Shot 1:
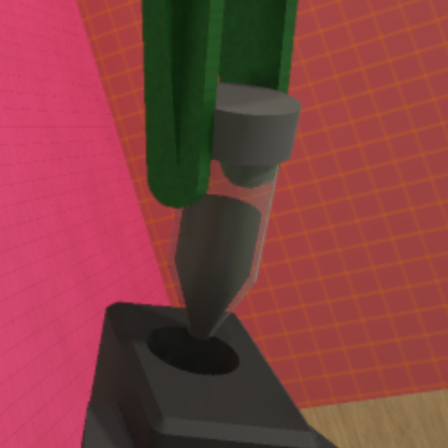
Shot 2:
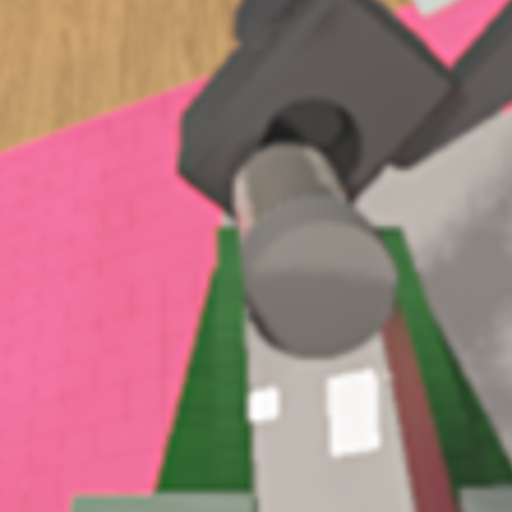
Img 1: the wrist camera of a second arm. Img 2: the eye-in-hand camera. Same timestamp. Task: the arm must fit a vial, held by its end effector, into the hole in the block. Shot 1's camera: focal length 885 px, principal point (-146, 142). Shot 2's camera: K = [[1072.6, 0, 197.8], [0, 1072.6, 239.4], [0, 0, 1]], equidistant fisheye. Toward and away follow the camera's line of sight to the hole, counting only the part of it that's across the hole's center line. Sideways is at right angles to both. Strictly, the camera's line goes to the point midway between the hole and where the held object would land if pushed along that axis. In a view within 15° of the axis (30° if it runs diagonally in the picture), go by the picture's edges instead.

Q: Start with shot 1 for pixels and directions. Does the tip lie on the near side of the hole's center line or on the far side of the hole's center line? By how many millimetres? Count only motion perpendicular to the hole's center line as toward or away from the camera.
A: 7 mm to the far side
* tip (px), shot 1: (199, 334)
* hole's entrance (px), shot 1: (191, 349)
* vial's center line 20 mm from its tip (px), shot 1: (216, 242)
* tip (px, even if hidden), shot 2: (274, 162)
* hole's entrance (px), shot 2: (312, 147)
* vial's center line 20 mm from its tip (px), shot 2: (291, 208)
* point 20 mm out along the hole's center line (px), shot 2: (325, 190)
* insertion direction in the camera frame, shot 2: [0.00, -0.40, 0.92]
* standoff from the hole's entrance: 0 mm
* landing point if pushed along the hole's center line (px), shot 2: (274, 162)
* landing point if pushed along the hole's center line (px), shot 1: (199, 335)
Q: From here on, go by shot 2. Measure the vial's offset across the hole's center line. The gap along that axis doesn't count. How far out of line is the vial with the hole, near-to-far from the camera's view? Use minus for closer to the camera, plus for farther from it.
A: +1 mm
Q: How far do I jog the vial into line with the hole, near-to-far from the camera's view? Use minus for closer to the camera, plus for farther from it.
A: -1 mm
